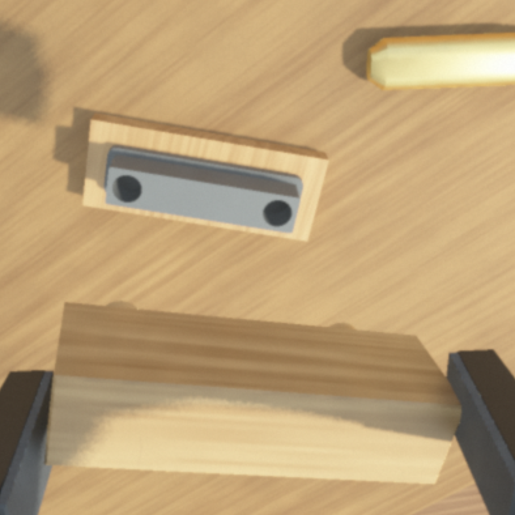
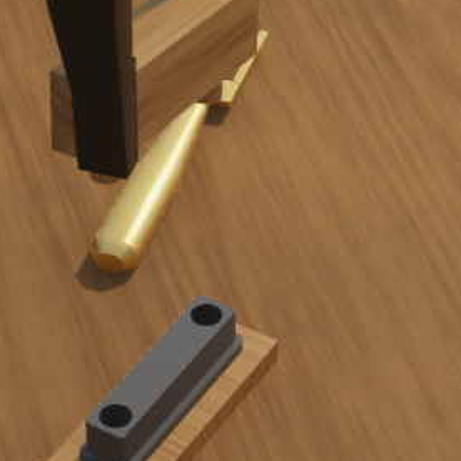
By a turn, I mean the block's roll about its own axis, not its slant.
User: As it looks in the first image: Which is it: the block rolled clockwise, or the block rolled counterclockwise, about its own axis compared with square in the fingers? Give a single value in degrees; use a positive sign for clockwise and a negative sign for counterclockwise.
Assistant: 14
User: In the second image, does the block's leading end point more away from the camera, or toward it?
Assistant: Away
